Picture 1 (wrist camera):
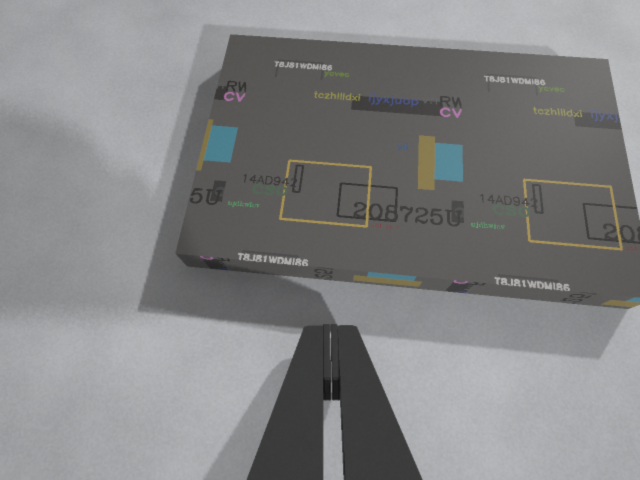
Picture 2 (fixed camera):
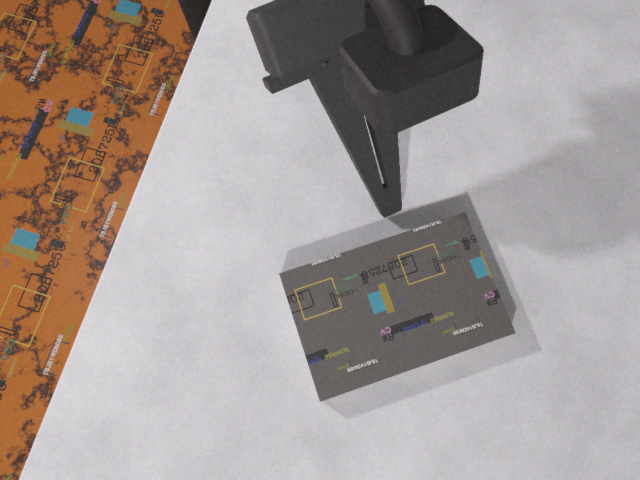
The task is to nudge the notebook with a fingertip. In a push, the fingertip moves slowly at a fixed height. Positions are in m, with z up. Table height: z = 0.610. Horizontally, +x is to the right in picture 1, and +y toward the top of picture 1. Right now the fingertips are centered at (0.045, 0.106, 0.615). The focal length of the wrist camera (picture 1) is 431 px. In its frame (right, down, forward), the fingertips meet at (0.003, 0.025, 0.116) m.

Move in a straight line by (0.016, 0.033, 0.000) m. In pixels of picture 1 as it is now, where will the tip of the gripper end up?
(382, 222)

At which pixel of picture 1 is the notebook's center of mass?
(408, 157)

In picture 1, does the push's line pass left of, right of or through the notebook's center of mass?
Through it

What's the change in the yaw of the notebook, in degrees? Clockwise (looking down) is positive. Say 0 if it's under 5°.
0
